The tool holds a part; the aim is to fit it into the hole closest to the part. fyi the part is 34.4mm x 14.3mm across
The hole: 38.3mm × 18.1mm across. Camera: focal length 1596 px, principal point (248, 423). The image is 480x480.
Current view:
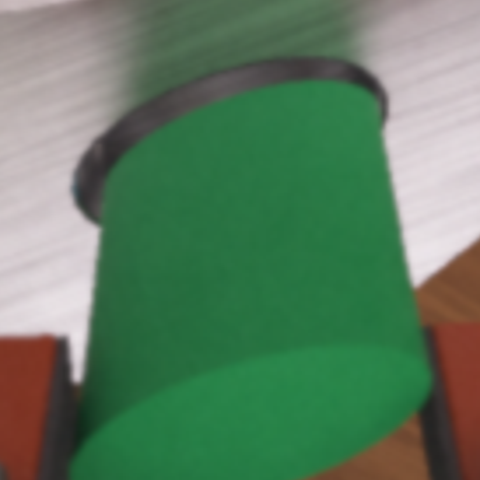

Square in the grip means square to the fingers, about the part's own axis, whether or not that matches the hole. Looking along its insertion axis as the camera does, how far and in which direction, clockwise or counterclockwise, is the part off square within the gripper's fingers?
It's 20° counterclockwise off square in the fingers.
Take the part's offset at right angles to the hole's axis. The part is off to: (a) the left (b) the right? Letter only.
b
